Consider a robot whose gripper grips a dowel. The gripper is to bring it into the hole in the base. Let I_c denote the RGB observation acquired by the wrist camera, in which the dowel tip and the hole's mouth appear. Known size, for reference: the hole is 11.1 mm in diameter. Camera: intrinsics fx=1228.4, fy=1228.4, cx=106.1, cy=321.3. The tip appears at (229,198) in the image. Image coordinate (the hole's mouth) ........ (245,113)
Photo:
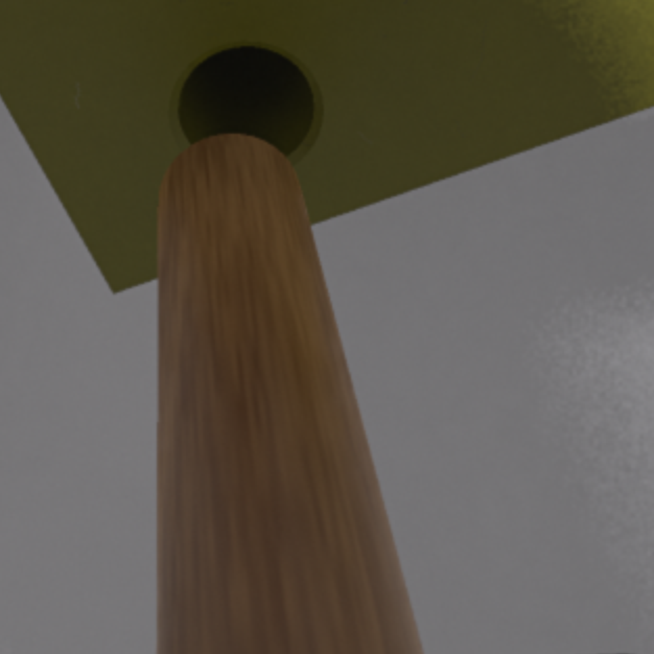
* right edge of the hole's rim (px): (314,115)
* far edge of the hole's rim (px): (243,173)
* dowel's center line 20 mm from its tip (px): (244,323)
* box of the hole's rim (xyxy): [177, 49, 314, 173]
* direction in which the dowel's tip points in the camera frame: [0.04, -0.47, 0.88]
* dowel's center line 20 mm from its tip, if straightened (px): (221,358)
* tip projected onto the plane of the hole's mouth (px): (232,136)

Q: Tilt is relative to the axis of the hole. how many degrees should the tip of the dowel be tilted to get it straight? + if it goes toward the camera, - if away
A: +8°

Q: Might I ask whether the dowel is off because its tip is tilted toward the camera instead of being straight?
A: No

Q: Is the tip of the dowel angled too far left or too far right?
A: Too far left

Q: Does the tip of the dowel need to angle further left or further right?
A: Further right

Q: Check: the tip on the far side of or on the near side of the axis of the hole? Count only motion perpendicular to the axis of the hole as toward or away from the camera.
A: far side

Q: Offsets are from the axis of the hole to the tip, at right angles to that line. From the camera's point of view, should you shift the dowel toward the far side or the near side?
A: The near side

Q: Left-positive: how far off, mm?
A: 1.0 mm

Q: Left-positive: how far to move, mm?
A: -1.0 mm
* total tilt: 9°
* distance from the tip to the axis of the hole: 2.3 mm
